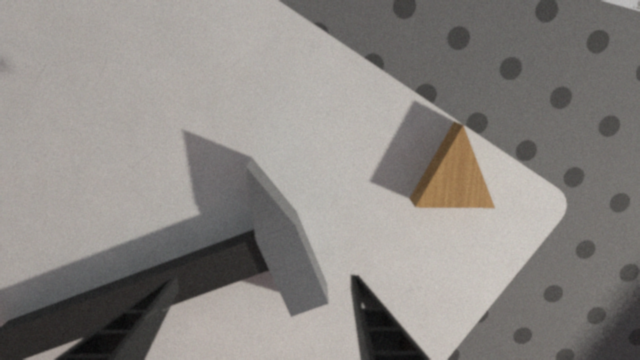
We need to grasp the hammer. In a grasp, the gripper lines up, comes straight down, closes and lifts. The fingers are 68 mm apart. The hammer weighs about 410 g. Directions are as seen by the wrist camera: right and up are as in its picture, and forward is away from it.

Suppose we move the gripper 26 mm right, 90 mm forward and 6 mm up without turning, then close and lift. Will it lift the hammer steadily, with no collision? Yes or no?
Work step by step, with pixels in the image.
Open fingertips: (268, 237) and (383, 237)
Their height above the table: 18 mm
Way in: a finger hits the hammer at (268, 246).
Answer: No

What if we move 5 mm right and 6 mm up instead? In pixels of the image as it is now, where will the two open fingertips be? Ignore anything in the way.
(190, 268) and (362, 267)

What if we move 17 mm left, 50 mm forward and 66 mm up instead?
(176, 130) and (310, 130)

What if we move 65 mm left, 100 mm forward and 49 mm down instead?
(124, 324) and (234, 323)

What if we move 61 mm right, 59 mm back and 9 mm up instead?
(338, 301) and (595, 299)

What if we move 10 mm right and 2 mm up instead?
(204, 278) and (376, 276)

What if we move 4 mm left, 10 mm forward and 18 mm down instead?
(175, 321) and (338, 320)

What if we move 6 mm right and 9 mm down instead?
(193, 305) and (365, 303)
